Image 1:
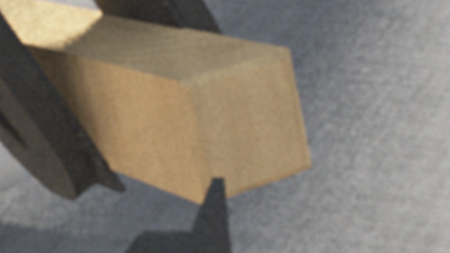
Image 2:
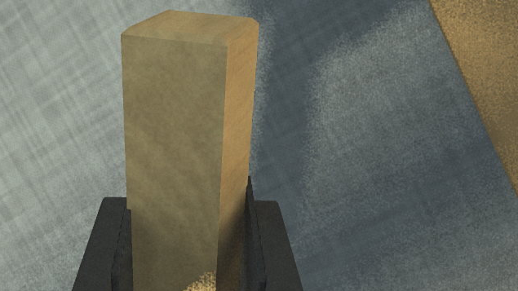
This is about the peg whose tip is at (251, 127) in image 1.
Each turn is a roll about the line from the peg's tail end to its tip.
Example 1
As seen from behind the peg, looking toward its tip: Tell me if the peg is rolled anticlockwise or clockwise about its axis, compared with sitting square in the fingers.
anticlockwise

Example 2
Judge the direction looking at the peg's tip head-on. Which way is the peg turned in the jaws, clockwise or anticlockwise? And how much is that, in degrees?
20° clockwise

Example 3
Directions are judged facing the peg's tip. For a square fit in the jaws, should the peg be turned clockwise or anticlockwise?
anticlockwise

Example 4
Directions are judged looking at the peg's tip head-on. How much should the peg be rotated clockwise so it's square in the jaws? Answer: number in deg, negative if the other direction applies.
-20
